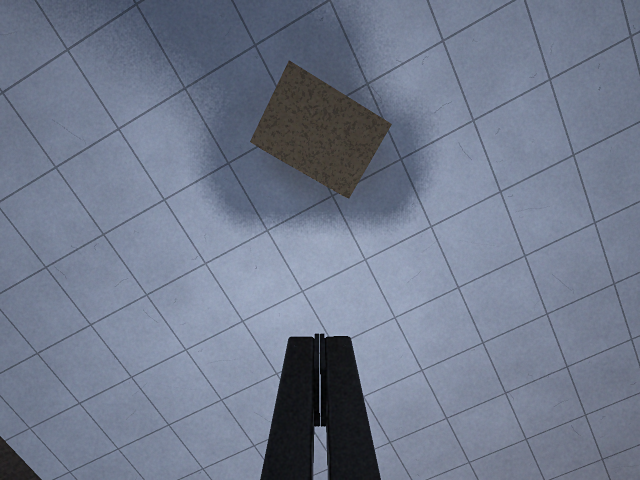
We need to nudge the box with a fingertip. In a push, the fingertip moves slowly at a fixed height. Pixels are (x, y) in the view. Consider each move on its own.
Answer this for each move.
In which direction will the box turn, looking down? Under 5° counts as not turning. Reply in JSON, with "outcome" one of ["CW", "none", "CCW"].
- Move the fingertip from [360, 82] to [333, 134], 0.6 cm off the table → {"outcome": "CW"}
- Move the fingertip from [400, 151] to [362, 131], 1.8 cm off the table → {"outcome": "CCW"}
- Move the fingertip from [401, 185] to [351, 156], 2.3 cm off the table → {"outcome": "none"}
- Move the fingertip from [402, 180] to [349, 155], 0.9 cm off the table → {"outcome": "none"}
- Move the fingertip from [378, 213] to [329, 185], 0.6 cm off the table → {"outcome": "CW"}
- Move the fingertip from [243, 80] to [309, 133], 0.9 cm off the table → {"outcome": "none"}
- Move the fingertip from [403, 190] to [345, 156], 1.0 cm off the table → {"outcome": "none"}
